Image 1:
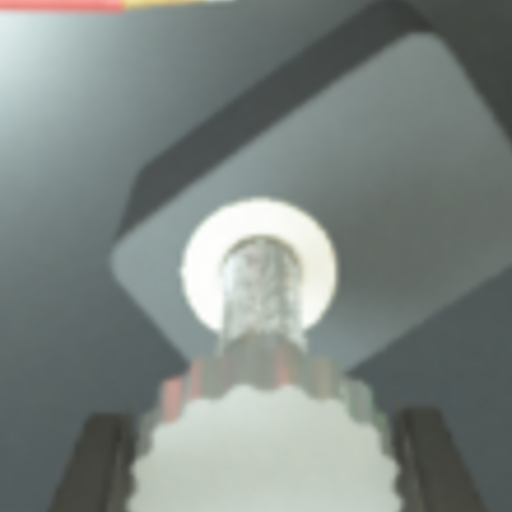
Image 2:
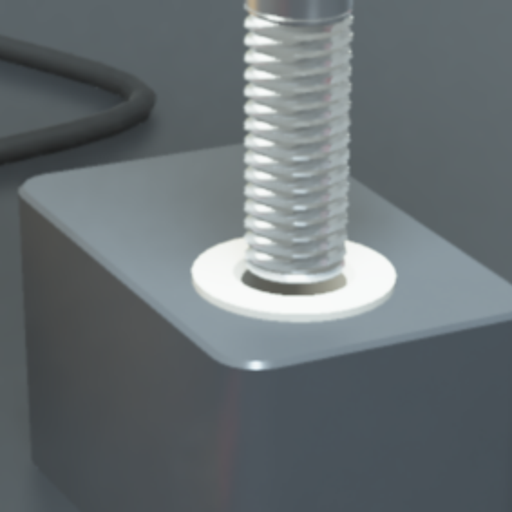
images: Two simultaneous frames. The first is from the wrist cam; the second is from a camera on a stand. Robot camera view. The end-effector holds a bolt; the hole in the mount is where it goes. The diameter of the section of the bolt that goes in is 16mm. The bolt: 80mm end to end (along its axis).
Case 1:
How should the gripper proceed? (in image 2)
It's lined up and straight, so guide it straight in.
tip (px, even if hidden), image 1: [260, 277]
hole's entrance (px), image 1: [260, 274]
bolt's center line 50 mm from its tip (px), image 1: [262, 398]
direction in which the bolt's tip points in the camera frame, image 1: [-0.07, -0.55, 0.83]
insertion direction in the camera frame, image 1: [-0.07, -0.55, 0.83]
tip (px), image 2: [295, 265]
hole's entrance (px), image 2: [294, 272]
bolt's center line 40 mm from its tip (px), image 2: [298, 7]
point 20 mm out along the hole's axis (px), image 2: [295, 147]
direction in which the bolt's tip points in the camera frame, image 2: [-0.06, 0.85, 0.52]
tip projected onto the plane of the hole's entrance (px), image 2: [295, 272]
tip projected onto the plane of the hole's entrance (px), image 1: [260, 274]
